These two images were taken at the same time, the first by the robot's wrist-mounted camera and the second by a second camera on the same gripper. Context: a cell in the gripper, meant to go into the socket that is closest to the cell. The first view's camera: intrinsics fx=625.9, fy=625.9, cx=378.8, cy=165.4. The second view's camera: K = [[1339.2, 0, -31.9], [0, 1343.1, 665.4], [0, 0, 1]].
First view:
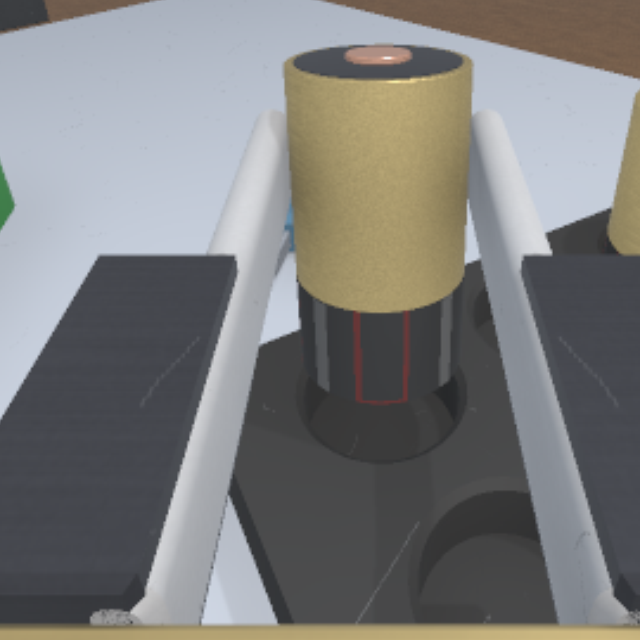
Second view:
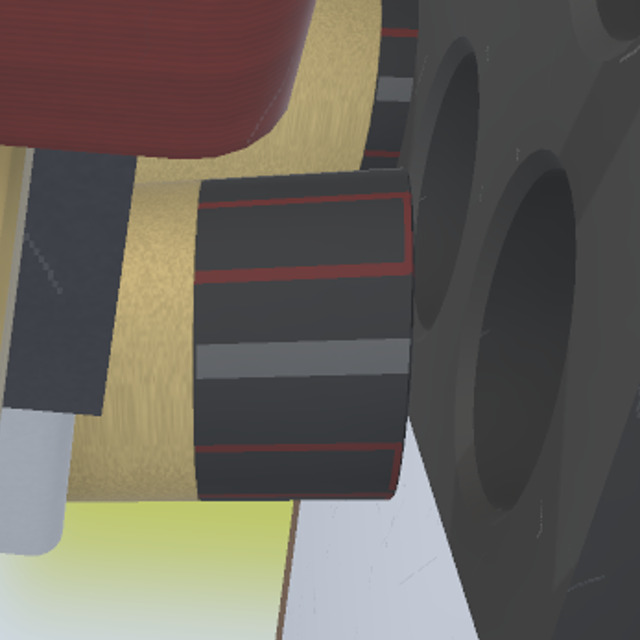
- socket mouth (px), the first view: (381,386)
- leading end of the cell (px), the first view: (381,349)
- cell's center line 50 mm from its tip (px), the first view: (378,119)
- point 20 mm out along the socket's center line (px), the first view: (380,317)
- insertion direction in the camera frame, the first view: [0.01, 0.87, 0.49]
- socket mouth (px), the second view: (507,343)
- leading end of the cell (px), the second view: (399,338)
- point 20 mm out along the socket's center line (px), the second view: (308,332)
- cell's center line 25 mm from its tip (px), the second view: (155,346)
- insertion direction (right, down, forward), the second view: [0.99, 0.08, -0.08]
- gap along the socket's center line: 10.8 mm
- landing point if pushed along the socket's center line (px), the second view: (506,344)
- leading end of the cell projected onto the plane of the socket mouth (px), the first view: (381,385)

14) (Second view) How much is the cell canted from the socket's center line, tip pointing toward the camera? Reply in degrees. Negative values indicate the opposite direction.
7

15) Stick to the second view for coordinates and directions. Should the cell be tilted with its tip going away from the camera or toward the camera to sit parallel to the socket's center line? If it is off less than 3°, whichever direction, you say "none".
away

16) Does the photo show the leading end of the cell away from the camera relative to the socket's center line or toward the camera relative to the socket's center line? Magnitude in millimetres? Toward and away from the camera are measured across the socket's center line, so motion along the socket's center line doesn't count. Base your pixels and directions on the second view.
away, 0.1 mm

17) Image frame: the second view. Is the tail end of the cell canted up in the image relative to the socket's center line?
no

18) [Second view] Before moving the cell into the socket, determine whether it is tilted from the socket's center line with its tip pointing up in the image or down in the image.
up

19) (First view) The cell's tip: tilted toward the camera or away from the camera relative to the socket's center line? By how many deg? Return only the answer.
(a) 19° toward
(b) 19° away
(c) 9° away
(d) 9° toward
d

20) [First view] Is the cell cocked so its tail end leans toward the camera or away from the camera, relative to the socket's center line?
away
